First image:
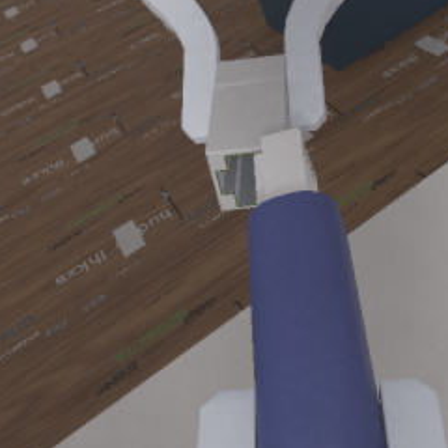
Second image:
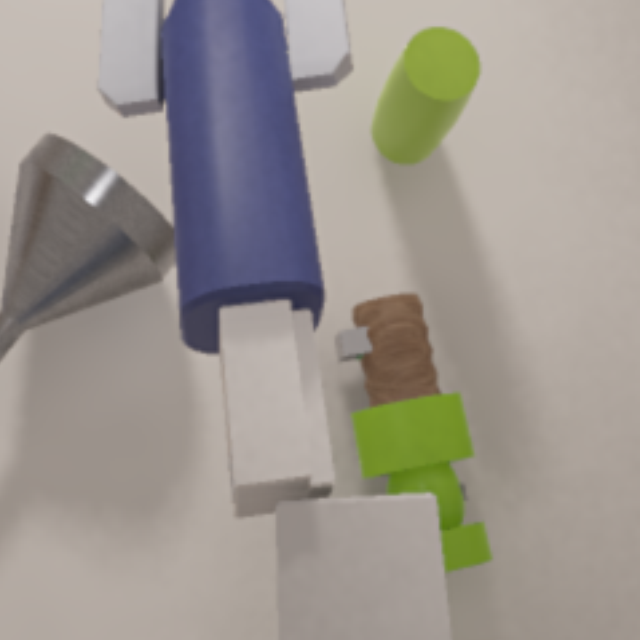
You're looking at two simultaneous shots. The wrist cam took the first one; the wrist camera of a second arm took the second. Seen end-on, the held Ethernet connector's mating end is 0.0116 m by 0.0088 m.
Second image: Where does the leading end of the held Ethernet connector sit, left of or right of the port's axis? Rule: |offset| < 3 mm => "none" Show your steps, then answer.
Tip at (271,499), port at (356,514)
Gap along the axis ≈ 0.5 mm
Pushed straight in, it lands at (272,505)
Its miss has a component of 84.2 px left
Scale that way ≈ 11.19 px/mm
Offset = 84.2 / 11.19 = 7.5 mm
Answer: Left
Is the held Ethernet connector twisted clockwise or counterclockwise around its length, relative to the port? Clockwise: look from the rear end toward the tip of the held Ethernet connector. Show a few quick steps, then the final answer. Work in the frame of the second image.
Across its tip, its midline runs from (221,506) to (321,492)
Matched to the port, that would run from (222,508) to (321,491)
So it's rolled about 6° counterclockwise
Answer: Counterclockwise
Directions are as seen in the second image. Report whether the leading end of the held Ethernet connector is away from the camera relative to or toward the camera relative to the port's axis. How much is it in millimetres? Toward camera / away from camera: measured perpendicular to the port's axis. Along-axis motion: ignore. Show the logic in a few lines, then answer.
The second image: tip at (271,499), port at (356,514)
The first image: tip at (288,155), port at (251,179)
Let g be the gap along the axis, d the offset away from the second image's camera, and s the offset to the right in the second image
s ≈ -7.5 mm
In the second image it looks 1.4 mm out along the axis: 0.98 g - 0.19 d - 0.01 s = 1.4
In the first image it looks -4.1 mm out along the axis: 0.75 g + 0.64 d + 0.16 s = -4.1
Solving: g = 0.4 mm, d = -5.0 mm
Answer: Toward, 5.0 mm
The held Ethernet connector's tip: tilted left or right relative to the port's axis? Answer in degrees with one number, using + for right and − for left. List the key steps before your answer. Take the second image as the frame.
Tip at (271,499)
50 mm back along its center line: (220,20)
If it were straight, that would be at (262,18)
The difference has a component of 42.1 px left
At about 8.42 px/mm, that's 42.1 / 8.42 = 5.0 mm
Its rear end leans asin(5.0 / 50) = 6° that way, so its tip points right
Answer: 6
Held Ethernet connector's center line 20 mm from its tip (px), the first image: (301,260)
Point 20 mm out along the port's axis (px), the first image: (245,288)
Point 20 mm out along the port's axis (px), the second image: (342,290)
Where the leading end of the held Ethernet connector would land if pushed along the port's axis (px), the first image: (288,153)
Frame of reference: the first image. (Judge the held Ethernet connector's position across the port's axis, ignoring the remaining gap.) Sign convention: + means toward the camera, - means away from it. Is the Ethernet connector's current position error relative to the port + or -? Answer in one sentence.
The error is +.
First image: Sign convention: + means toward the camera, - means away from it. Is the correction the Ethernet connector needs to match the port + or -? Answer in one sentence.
The correction is -.
